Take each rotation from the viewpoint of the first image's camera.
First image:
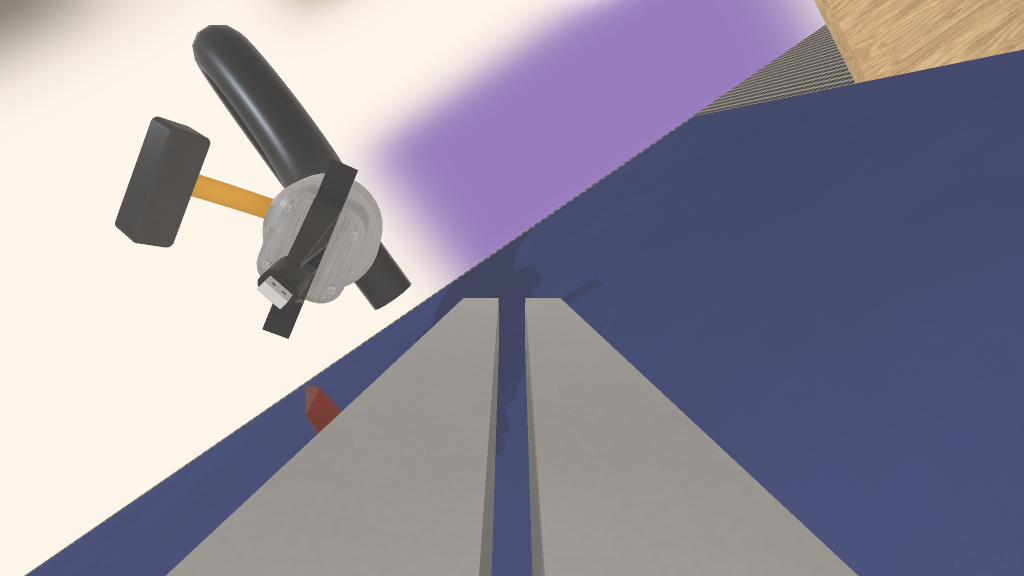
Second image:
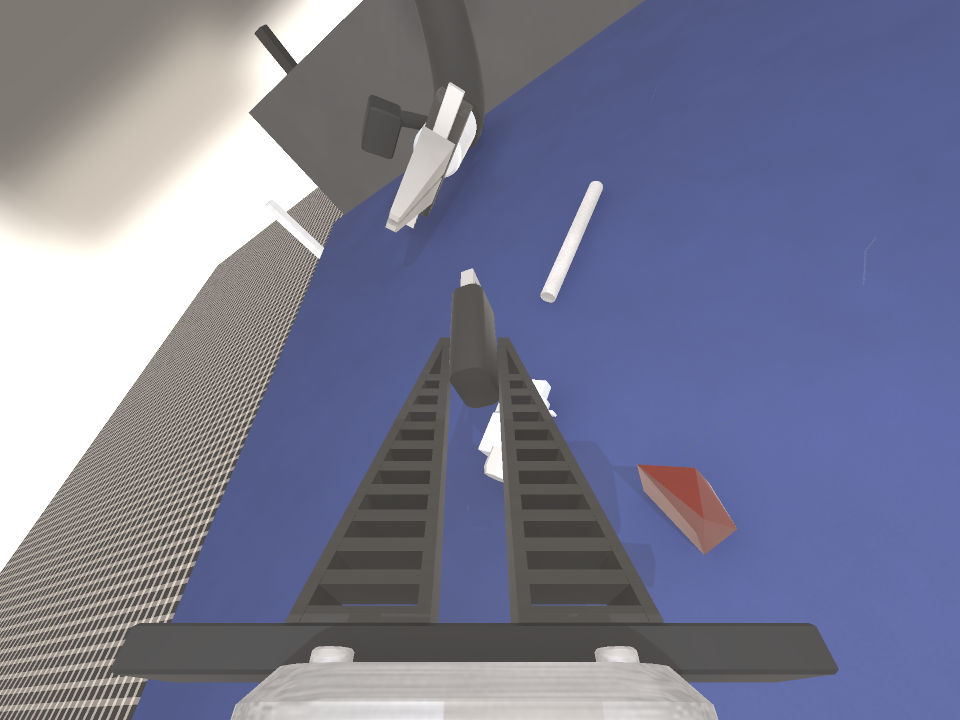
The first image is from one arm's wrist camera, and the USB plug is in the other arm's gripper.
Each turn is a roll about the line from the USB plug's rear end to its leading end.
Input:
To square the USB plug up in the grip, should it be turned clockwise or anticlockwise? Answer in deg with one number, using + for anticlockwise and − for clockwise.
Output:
21
